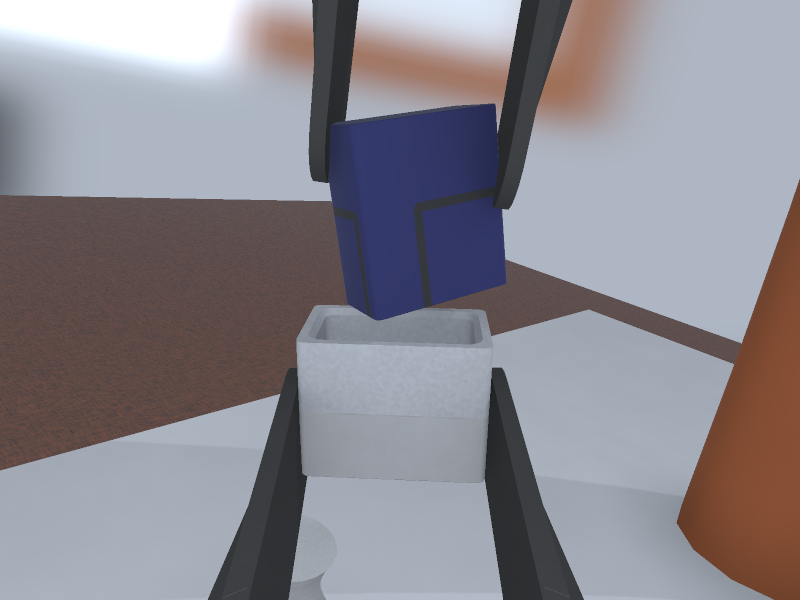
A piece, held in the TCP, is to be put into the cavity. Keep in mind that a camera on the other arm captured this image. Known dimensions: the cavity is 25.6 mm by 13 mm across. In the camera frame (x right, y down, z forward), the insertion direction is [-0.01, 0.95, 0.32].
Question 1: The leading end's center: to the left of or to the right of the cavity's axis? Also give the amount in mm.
4.9 mm right

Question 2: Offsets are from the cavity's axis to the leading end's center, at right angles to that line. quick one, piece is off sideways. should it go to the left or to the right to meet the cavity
to the left
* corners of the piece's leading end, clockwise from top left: (344, 302), (468, 269), (510, 283), (376, 322)

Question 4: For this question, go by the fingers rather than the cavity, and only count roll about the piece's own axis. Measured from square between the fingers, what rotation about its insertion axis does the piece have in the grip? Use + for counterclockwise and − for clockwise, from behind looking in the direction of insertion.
31°

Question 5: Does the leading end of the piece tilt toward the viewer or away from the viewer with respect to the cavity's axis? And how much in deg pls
0°
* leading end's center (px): (427, 293)

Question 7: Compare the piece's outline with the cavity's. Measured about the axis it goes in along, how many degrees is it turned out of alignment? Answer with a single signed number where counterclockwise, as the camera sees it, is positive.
+31 degrees

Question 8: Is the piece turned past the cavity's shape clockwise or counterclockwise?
counterclockwise
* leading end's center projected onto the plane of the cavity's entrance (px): (426, 319)
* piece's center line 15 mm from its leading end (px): (417, 204)
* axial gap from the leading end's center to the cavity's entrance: 4.8 mm

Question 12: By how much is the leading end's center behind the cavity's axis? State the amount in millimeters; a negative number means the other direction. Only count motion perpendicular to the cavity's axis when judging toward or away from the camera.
2.6

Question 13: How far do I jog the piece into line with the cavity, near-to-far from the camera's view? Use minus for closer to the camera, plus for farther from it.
-2.6 mm
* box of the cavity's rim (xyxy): [312, 309, 477, 342]
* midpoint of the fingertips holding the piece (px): (411, 192)

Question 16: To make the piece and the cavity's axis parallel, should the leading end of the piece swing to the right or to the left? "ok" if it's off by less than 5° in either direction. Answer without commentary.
left

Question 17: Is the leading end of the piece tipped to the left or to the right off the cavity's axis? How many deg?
7° right
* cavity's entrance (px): (396, 324)
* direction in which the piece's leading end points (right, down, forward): [0.11, 0.94, 0.32]

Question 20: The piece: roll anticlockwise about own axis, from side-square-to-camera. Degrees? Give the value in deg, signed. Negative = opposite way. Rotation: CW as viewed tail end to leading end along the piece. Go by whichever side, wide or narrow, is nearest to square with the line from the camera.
29
